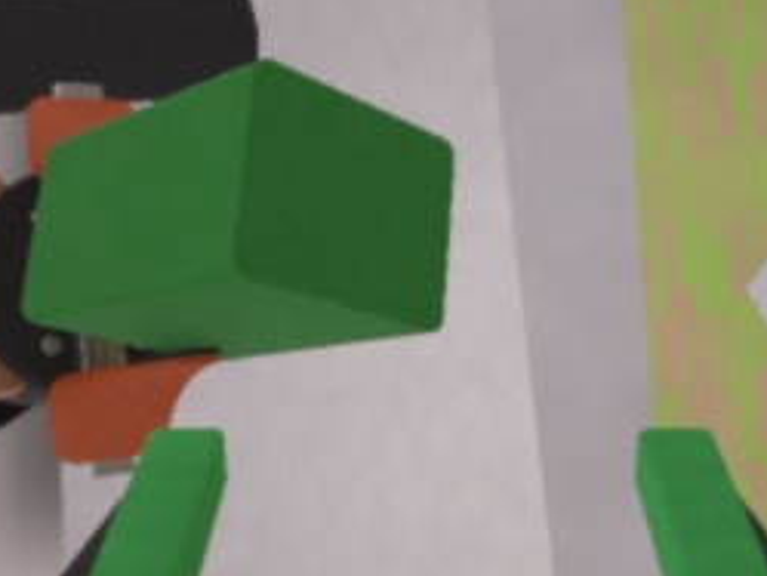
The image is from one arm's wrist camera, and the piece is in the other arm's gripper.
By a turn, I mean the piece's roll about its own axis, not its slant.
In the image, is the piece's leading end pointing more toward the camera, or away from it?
Toward
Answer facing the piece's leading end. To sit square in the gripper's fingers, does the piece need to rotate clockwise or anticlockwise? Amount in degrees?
15 degrees anticlockwise
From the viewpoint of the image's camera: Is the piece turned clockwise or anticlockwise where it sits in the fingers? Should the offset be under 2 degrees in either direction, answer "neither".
Clockwise
